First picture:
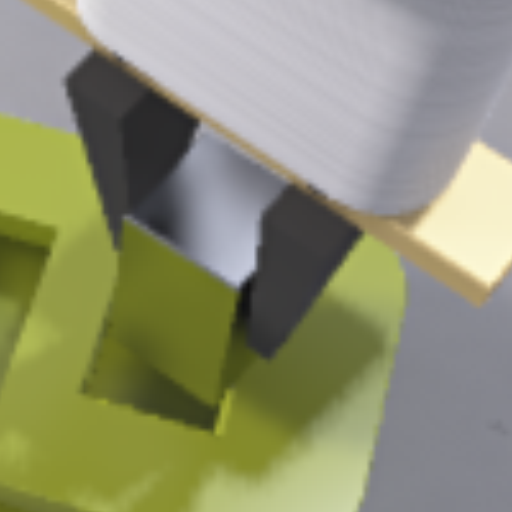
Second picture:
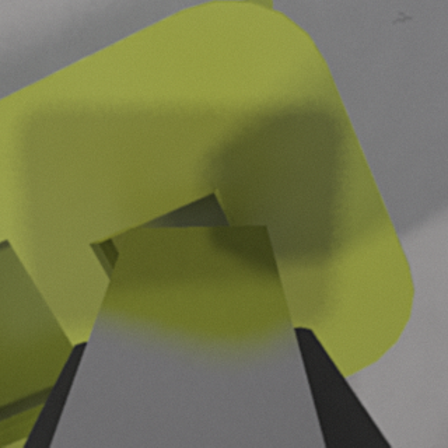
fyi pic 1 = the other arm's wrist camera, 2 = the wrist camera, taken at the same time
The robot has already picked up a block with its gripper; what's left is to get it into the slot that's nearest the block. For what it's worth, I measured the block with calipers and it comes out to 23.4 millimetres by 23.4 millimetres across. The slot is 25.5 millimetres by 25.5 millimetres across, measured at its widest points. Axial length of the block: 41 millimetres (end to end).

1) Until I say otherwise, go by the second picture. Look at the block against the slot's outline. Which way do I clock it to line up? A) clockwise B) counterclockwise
B
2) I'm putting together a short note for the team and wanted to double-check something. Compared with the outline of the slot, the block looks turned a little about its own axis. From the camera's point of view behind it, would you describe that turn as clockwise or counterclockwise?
Clockwise
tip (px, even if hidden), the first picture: (198, 331)
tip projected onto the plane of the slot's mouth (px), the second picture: (198, 258)
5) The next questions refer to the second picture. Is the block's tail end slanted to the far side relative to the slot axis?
yes
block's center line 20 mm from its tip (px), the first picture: (209, 273)
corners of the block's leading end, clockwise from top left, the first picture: (185, 261), (283, 325), (212, 405), (114, 338)
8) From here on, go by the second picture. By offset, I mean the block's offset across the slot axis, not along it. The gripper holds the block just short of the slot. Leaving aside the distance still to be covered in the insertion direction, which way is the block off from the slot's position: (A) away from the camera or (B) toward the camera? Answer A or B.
B
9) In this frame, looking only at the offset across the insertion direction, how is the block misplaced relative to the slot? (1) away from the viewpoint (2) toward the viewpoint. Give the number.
2
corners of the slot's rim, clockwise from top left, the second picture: (96, 246), (214, 194), (267, 301), (154, 347)
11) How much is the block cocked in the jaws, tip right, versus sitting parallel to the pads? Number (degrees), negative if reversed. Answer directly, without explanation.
+5
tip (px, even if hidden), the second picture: (200, 285)
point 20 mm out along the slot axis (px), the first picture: (182, 300)
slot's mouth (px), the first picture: (167, 355)
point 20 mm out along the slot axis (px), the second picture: (181, 350)
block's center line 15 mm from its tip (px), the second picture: (198, 352)
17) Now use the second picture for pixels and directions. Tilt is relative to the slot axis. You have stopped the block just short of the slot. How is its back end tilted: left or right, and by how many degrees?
Left, 3°
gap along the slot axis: 9 mm
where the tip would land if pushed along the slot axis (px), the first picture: (191, 354)
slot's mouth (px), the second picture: (183, 274)
